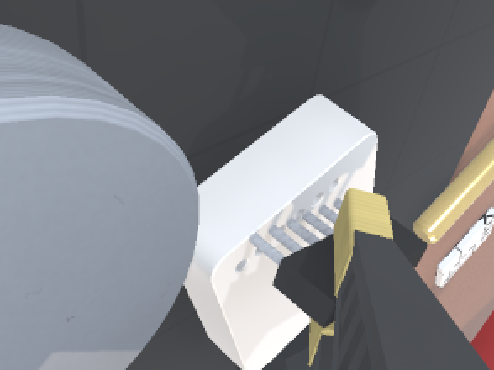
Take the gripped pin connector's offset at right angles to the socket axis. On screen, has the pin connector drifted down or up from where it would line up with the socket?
Up

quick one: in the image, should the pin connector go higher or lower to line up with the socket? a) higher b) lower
b

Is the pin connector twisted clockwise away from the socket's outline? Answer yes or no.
Yes
